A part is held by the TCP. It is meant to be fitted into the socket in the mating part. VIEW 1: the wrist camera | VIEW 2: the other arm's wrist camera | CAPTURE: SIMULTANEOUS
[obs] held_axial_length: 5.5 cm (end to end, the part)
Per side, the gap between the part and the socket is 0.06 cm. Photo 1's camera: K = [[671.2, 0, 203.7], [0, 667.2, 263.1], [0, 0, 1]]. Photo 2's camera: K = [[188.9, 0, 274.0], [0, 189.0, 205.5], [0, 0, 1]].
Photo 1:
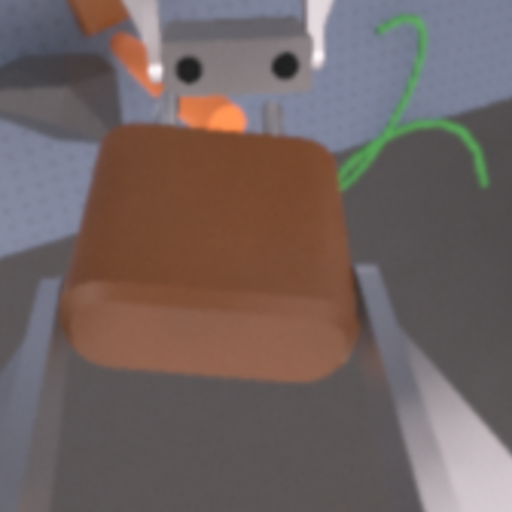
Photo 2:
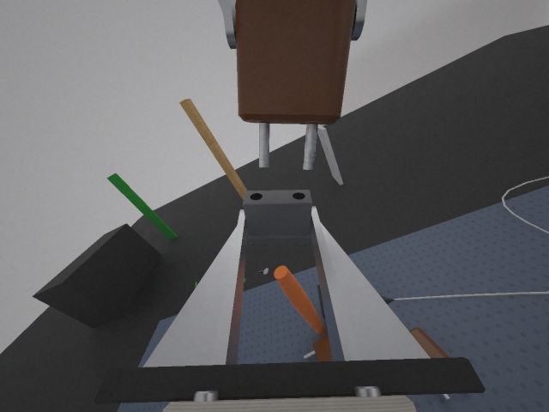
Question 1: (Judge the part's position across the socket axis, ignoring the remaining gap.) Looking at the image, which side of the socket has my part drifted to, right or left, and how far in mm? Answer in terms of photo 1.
Left, 3.6 mm
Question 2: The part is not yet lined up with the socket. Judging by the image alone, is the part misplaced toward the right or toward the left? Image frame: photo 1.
Toward the left
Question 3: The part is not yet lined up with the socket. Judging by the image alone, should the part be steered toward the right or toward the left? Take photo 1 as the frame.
Toward the right
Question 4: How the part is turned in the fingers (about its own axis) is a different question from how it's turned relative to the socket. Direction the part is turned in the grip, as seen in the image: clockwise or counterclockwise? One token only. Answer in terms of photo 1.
clockwise
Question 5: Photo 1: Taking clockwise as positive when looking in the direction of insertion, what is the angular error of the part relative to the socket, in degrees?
7°
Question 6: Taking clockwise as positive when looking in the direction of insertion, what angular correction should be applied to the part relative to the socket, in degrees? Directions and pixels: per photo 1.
-7°
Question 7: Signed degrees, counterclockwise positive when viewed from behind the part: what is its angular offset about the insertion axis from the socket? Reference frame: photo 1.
-7
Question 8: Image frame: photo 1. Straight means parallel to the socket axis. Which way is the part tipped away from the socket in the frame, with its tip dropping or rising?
rising
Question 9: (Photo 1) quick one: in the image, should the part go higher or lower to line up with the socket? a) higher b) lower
a
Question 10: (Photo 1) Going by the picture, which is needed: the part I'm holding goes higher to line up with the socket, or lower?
higher
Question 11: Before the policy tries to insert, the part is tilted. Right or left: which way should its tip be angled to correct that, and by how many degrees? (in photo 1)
Left, 3 degrees
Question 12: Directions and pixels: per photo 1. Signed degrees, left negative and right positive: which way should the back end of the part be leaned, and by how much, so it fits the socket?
+3°
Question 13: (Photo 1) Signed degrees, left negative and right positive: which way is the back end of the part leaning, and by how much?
-3°
